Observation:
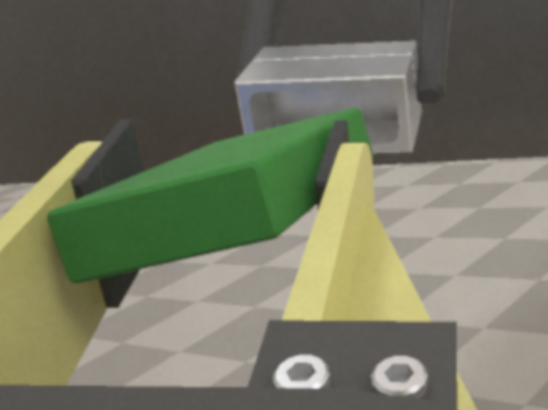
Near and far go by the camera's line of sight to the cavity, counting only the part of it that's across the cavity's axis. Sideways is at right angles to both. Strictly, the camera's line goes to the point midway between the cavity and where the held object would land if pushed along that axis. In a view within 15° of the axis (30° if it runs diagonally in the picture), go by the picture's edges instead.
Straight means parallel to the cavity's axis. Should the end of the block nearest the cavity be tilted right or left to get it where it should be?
left
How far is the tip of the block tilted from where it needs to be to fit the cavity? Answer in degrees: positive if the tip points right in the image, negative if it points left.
+11°
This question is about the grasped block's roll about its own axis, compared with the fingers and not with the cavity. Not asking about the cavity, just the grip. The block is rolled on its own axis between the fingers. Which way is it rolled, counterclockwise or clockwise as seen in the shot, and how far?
Counterclockwise, 15°
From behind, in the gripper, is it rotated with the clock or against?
against
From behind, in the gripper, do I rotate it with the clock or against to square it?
with
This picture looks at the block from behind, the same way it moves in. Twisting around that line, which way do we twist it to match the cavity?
Clockwise.
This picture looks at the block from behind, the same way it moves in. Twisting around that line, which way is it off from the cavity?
Counterclockwise.
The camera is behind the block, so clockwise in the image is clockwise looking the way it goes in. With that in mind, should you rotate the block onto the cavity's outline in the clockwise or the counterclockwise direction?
Rotate it in the clockwise direction.
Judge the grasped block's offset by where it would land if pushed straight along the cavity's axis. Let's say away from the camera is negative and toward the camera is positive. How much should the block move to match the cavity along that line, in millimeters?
-6 mm
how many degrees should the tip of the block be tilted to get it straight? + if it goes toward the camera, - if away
+11°
